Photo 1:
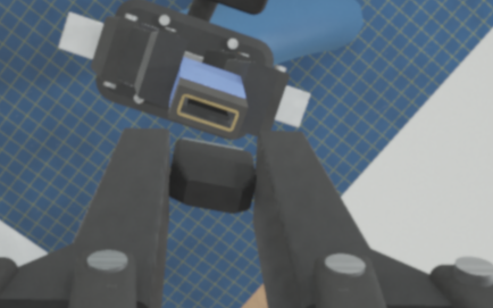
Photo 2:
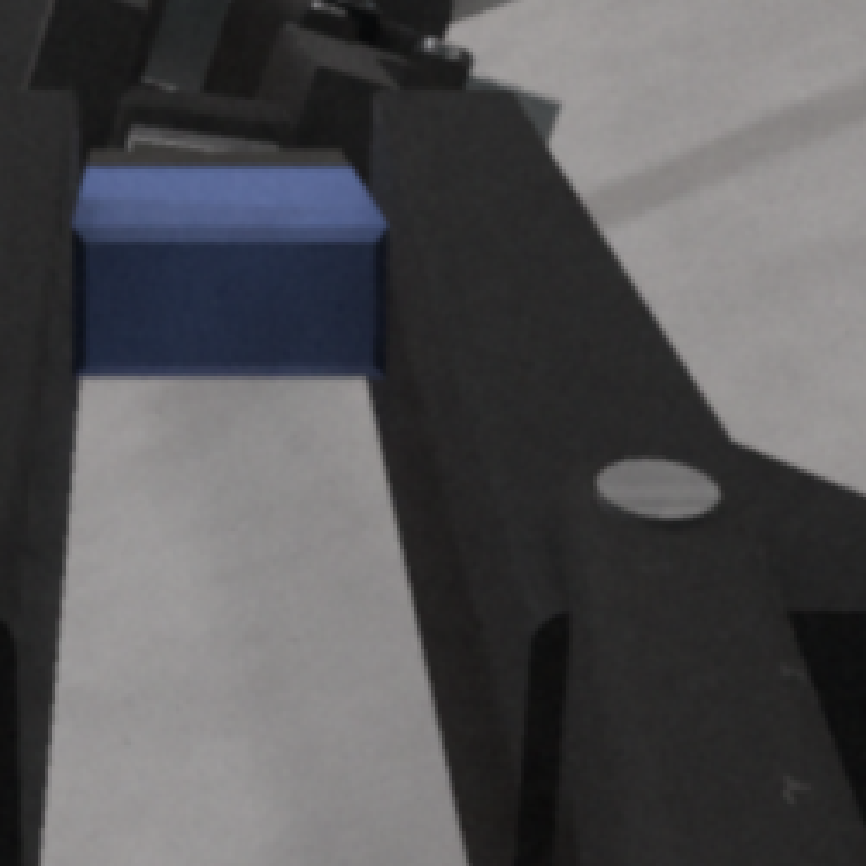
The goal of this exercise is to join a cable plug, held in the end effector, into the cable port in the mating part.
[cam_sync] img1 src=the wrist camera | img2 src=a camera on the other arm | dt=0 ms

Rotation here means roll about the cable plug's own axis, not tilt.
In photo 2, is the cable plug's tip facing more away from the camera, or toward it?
toward
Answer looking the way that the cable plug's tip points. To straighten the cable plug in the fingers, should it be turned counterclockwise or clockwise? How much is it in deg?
counterclockwise, 10°
